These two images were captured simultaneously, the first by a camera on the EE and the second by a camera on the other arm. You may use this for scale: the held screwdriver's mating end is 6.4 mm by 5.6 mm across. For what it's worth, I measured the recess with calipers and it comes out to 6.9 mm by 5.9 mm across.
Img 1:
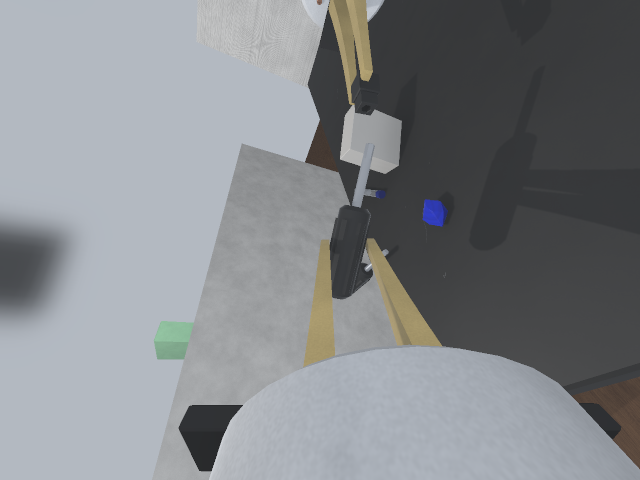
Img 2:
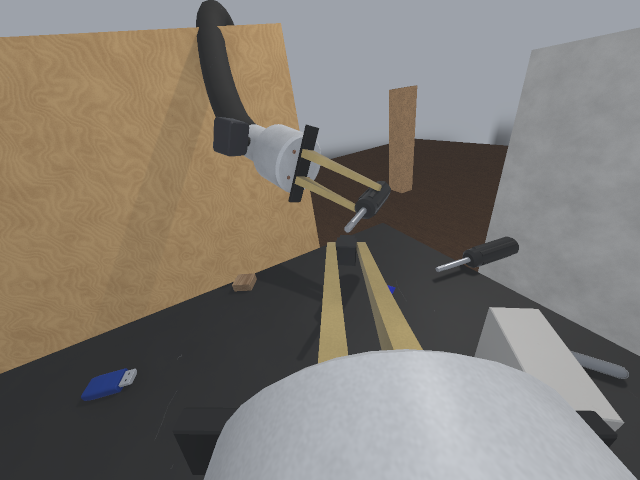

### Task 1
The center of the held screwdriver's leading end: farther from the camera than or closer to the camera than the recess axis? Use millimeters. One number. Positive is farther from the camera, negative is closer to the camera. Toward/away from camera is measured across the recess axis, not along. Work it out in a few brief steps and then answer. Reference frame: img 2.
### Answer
Img 2: tip at [347, 229], recess at [347, 242]
Img 1: tip at [370, 144], recess at [366, 109]
Let g be the gap along the axis, d the offset away from img 2's camera, and s the offset to the right in img 2
s ≈ -1.3 mm
In img 2 it looks 10.9 mm out along the axis: 0.42 g - 0.91 d - 0.01 s = 10.9
In img 1 it looks 21.3 mm out along the axis: 0.78 g + 0.25 d + 0.57 s = 21.3
Solving: g = 28.0 mm, d = 0.9 mm
Final answer: 0.9

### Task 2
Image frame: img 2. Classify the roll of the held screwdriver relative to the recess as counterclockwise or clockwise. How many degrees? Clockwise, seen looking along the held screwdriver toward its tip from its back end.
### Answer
Unclear from this view: somewhere between 1° clockwise and 28° counterclockwise. I'd look again from closer, or from another side.

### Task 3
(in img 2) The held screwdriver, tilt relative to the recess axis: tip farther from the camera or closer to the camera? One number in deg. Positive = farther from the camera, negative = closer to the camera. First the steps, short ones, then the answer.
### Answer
Tip at [347, 229]
50 mm back along its center line: [366, 207]
If it were straight, that would be at [349, 212]
The difference has a component of 7.7 px closer to the camera
At about 0.91 px/mm, that's 7.7 / 0.91 = 8.5 mm
Its back end leans asin(8.5 / 50) = 10° that way, so its tip points farther from the camera
Final answer: 10

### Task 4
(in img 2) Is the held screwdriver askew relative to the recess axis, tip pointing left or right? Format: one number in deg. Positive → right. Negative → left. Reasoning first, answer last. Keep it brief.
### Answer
Tip at [347, 229]
50 mm back along its center line: [366, 207]
If it were straight, that would be at [349, 212]
The difference has a component of 15.9 px right
At about 0.95 px/mm, that's 15.9 / 0.95 = 16.7 mm
Its back end leans asin(16.7 / 50) = 20° that way, so its tip points left
Final answer: -20
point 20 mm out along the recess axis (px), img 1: [367, 134]
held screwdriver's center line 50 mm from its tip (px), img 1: [353, 217]
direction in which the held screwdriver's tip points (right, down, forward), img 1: [0.21, -0.97, -0.12]
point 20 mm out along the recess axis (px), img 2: [348, 232]
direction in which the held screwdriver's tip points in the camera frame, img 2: [-0.48, 0.49, -0.73]
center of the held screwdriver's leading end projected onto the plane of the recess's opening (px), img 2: [345, 242]
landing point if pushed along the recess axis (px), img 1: [368, 107]

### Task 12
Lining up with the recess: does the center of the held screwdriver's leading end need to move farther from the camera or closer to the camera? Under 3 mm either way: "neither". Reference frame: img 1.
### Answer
neither

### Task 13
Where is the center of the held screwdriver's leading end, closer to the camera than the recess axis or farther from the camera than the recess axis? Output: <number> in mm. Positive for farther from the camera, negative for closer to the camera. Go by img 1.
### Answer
-0.8
